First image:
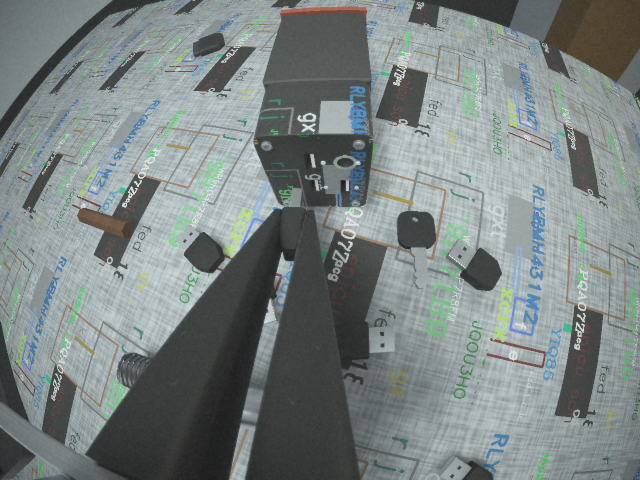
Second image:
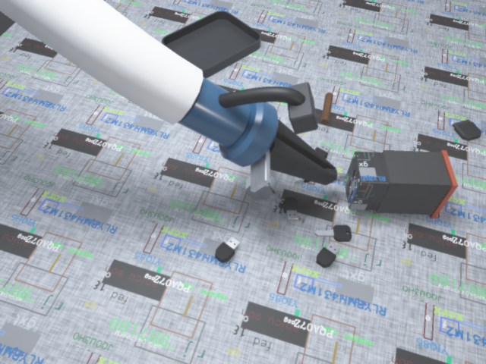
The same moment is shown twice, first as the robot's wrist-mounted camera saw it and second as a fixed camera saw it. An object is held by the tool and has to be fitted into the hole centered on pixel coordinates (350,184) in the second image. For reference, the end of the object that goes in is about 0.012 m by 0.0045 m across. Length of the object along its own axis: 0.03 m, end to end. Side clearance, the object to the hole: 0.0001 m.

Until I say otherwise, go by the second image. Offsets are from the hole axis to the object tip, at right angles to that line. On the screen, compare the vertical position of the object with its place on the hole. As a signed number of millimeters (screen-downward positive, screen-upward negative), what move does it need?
+7 mm
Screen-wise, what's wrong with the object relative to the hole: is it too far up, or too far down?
It's too far up on the screen.
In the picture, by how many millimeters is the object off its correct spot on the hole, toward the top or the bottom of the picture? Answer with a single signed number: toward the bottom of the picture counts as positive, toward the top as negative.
-7 mm
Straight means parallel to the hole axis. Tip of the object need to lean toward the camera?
Yes
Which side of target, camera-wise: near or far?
Far.
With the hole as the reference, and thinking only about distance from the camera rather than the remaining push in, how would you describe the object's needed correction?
Closer to the camera
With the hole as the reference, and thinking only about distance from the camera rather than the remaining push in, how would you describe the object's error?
Further from the camera than the target
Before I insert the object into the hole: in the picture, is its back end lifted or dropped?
Lifted
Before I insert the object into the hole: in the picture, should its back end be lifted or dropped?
Dropped
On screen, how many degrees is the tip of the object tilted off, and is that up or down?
6°, down
